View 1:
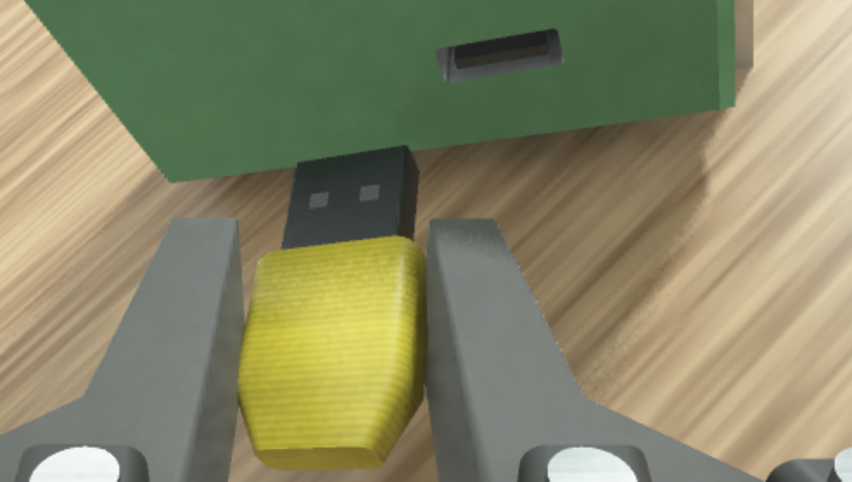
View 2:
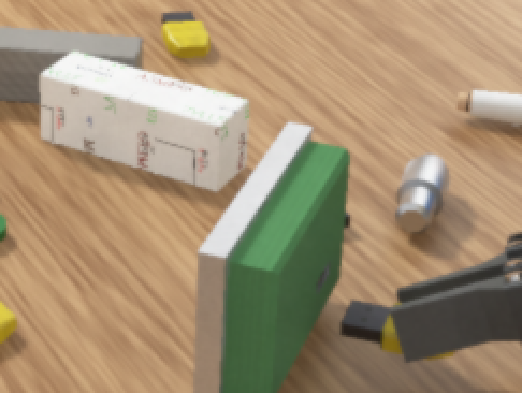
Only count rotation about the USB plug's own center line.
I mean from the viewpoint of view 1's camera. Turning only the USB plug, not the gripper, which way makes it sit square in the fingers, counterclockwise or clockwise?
clockwise
